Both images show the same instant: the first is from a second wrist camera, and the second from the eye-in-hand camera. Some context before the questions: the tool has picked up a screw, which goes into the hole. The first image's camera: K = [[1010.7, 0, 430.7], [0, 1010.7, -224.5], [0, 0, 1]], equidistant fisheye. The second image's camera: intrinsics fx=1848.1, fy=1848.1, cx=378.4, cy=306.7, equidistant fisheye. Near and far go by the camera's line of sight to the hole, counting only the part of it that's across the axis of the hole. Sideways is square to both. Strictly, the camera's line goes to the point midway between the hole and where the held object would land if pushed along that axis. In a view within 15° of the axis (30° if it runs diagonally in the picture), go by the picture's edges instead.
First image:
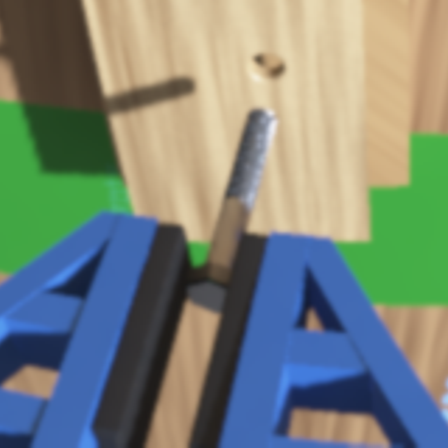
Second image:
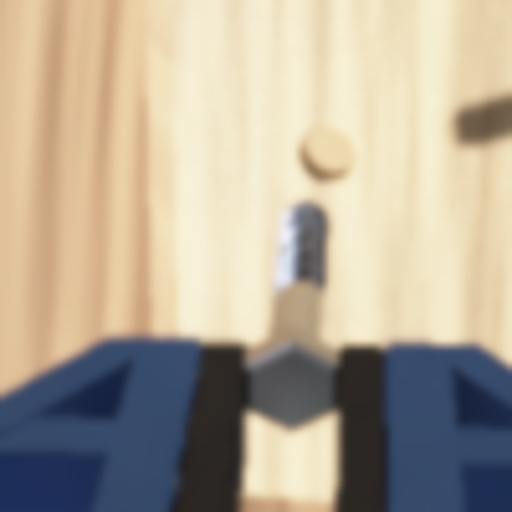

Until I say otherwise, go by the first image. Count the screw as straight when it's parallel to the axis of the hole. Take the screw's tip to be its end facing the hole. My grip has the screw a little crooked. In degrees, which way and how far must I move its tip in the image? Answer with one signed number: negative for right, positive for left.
8°

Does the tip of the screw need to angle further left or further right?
Further left

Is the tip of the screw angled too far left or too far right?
Too far right

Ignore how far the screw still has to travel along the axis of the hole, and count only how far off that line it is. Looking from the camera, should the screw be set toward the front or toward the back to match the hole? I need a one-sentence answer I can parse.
It should be set toward the back.
